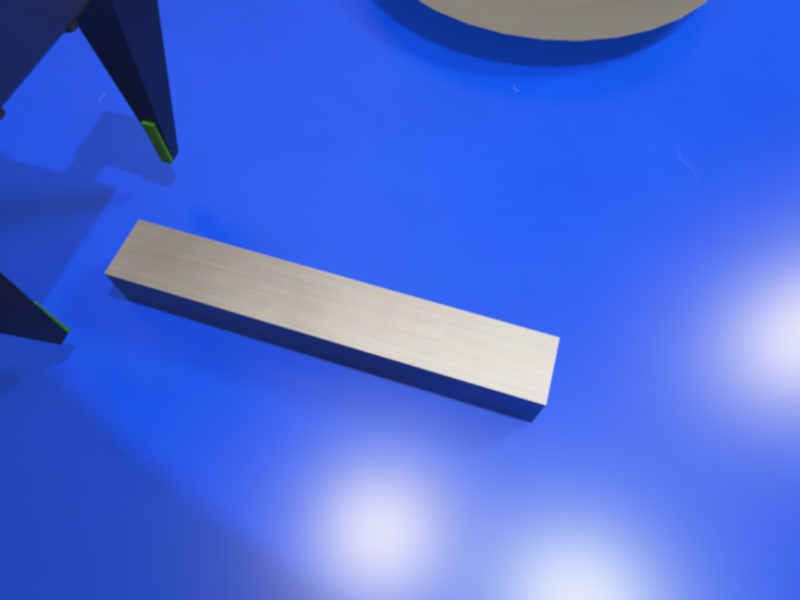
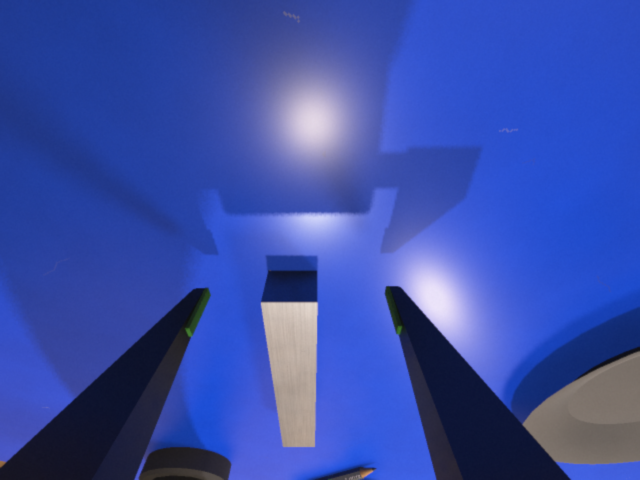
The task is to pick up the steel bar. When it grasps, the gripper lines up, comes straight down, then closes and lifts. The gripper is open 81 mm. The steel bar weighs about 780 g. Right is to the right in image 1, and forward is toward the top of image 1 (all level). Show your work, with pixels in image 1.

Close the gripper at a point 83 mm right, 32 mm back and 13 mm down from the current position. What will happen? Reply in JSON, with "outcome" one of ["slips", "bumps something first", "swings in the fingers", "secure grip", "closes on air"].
Open fingertips: [291, 426] and [360, 245]
Their height above the table: 6 mm
Way in: clear.
The fingers overlap it by 17 mm from their tips.
Width at the pads: 26 mm
Once gripped, the pads press on it head-on.
Weight: about 780 g
Center of mass: [329, 318], 1 mm horizontally from the middle of where it's gripped
The pads can hold that.
Answer: {"outcome": "secure grip"}
